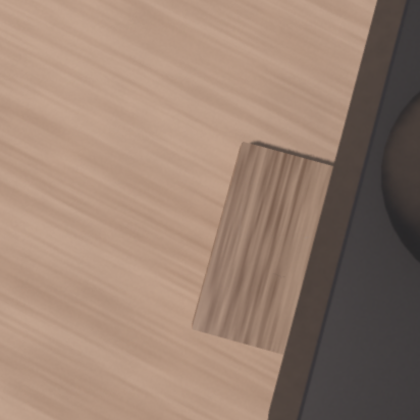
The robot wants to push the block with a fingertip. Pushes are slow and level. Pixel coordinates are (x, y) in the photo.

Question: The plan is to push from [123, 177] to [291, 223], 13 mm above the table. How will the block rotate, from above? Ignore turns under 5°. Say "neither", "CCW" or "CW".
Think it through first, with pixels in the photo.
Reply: In the photo, it goes mostly right.
The center of mass is at [261, 246].
The push's line passes above the center of mass.
Pushing right, above the center of mass, turns it clockwise.
Answer: CW
